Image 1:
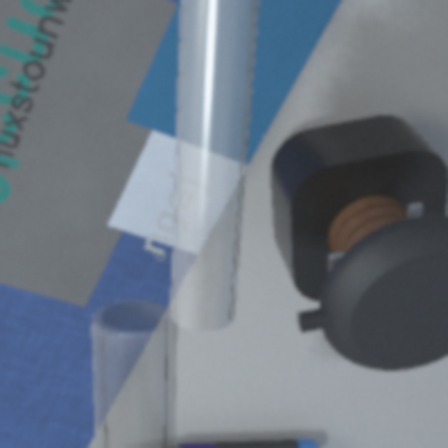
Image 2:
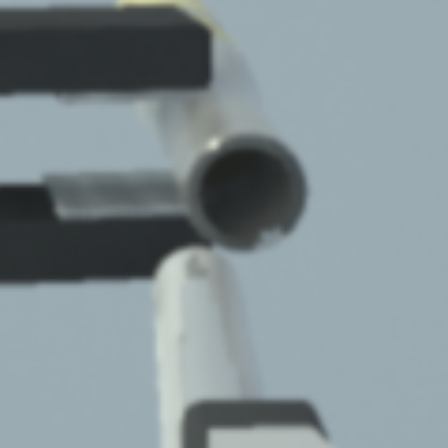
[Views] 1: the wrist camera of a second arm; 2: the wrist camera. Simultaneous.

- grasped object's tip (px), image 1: [202, 315]
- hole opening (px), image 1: [134, 315]
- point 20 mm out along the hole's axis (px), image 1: [133, 183]
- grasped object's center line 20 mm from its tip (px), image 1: [209, 177]
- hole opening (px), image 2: [246, 193]
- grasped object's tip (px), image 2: [197, 290]
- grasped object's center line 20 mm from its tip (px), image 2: [205, 348]
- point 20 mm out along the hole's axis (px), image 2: [268, 238]
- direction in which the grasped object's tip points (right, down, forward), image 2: [0.03, -0.18, 0.98]
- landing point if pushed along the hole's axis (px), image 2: [195, 284]
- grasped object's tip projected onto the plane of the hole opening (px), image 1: [201, 331]

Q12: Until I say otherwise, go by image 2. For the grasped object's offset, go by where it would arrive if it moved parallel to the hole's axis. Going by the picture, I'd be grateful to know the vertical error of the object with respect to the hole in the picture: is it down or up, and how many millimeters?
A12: Down, 10 mm

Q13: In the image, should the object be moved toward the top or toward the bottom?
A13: Top

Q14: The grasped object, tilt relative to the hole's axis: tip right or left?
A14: right

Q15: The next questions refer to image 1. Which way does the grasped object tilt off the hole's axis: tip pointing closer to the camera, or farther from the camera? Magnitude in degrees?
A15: 2 degrees farther

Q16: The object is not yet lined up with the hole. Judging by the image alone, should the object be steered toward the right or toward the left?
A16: Toward the left

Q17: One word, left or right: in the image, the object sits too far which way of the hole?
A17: right
